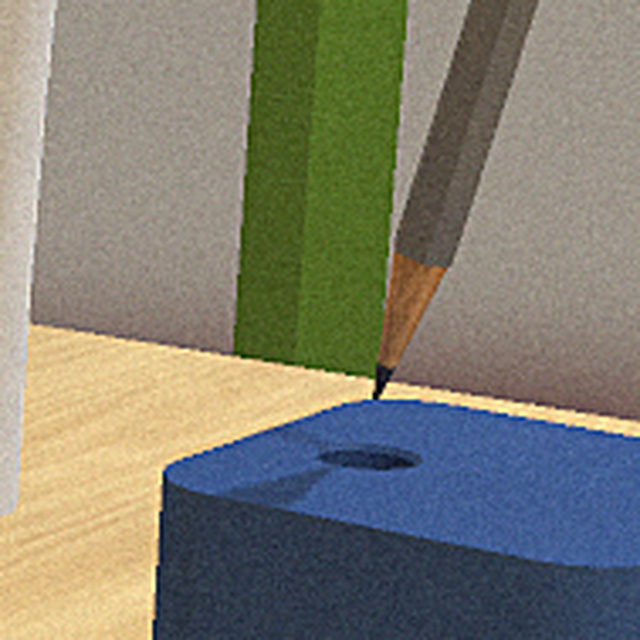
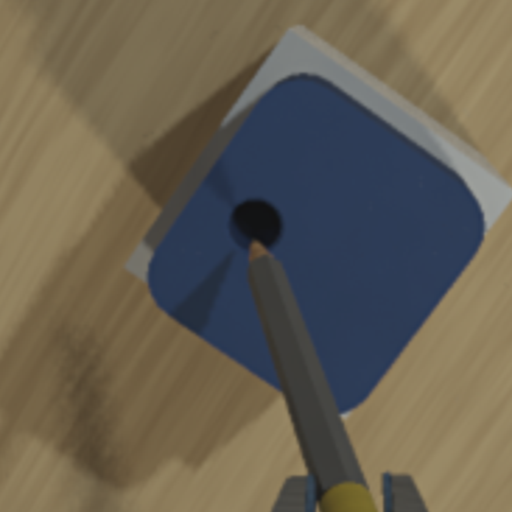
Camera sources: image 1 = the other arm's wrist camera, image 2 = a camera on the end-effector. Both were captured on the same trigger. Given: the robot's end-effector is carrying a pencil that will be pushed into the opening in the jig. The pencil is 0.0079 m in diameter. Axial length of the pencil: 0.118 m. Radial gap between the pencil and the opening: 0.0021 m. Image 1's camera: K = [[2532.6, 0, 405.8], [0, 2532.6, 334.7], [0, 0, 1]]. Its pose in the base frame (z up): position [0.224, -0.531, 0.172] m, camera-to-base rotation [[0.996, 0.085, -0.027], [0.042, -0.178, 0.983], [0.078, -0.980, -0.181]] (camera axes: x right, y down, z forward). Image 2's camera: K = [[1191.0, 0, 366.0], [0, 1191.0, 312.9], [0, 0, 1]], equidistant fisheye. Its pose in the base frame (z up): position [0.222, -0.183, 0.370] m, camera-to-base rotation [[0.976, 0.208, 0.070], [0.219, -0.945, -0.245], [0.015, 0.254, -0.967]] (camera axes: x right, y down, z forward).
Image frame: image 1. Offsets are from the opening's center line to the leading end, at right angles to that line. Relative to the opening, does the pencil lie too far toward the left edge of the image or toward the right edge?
It lies too far toward the right edge.
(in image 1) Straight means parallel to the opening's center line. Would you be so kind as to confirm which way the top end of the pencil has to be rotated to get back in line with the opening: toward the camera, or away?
Away
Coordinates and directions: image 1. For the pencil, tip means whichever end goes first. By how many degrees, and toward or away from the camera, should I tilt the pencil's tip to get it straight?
8 degrees, toward the camera.
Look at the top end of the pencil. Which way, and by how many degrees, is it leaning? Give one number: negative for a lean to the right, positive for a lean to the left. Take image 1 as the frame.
-13°
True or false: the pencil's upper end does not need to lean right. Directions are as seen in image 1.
true
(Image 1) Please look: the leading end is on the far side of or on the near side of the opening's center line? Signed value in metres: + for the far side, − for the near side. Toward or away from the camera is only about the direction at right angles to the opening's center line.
-0.0015
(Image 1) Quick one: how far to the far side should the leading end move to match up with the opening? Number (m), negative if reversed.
+0.0015
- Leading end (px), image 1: (375, 399)
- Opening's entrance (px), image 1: (365, 456)
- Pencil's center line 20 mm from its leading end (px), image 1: (425, 244)
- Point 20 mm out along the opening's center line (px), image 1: (378, 291)
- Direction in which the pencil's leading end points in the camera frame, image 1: [-0.30, 0.91, 0.30]
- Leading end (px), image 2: (253, 239)
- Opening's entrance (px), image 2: (254, 226)
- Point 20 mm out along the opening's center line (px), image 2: (247, 243)
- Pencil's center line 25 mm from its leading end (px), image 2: (268, 282)
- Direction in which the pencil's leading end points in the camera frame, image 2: [-0.21, -0.41, 0.89]
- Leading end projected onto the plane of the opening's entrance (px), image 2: (255, 233)
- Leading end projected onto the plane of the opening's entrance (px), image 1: (370, 459)
